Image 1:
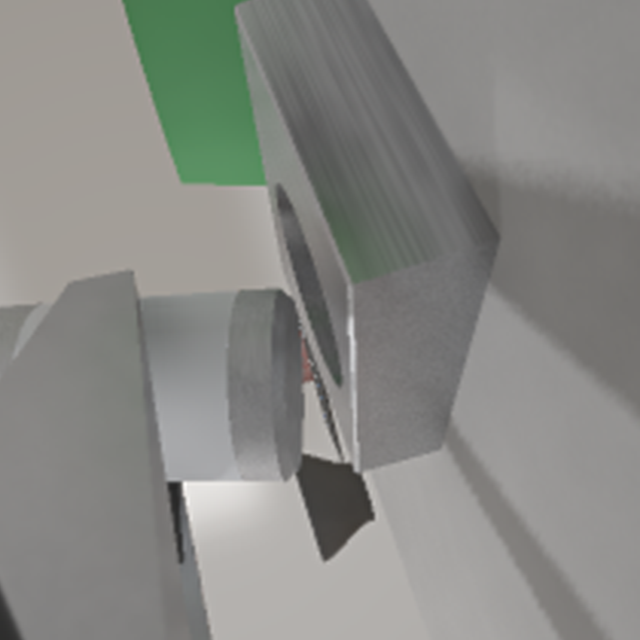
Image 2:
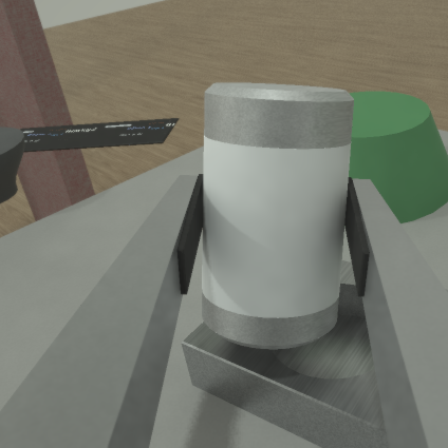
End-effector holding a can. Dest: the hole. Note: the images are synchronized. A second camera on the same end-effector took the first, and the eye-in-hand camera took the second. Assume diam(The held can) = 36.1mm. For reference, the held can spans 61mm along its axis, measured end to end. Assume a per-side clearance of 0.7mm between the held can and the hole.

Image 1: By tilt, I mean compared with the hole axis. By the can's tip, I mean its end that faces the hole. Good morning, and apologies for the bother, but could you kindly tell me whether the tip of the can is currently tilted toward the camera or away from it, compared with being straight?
Toward

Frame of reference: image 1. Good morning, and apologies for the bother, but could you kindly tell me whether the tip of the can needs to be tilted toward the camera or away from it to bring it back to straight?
Away

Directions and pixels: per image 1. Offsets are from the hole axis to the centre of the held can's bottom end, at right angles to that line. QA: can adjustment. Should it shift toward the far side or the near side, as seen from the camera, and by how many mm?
Near side, 6 mm

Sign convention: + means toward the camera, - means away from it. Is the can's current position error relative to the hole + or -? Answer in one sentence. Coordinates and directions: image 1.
The error is -.

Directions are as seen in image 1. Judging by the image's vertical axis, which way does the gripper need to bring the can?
Up

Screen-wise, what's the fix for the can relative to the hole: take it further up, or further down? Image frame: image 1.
Take it further up on the screen.

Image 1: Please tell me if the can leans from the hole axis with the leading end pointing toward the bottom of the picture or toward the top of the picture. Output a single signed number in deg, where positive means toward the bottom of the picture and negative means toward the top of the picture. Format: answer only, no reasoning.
+15.1

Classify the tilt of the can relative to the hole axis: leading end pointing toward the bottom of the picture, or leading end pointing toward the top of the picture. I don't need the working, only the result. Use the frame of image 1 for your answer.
down

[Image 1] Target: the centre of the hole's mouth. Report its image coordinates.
(307, 286)

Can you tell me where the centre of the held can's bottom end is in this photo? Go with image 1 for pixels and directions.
(295, 384)

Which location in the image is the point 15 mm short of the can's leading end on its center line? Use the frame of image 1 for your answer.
(216, 386)

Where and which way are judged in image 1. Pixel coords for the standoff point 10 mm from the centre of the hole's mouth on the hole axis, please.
(253, 304)

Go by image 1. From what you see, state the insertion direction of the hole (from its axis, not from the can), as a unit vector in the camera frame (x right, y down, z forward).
[0.95, -0.30, -0.14]

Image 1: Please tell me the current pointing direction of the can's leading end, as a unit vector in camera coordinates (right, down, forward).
[0.96, -0.03, -0.29]

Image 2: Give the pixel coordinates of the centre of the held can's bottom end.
(269, 318)

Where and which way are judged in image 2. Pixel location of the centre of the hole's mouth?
(334, 326)

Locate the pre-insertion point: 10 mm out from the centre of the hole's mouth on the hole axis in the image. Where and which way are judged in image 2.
(331, 298)

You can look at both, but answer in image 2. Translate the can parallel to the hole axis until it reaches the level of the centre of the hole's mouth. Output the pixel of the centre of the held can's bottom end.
(272, 337)

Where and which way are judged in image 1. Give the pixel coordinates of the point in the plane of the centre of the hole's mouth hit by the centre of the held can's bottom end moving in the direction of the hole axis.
(331, 373)

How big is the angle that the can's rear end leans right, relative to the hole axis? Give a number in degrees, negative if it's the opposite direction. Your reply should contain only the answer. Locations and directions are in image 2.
+9.4

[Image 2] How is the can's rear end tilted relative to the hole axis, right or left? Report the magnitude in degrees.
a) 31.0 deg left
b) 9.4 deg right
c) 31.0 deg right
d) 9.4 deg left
b
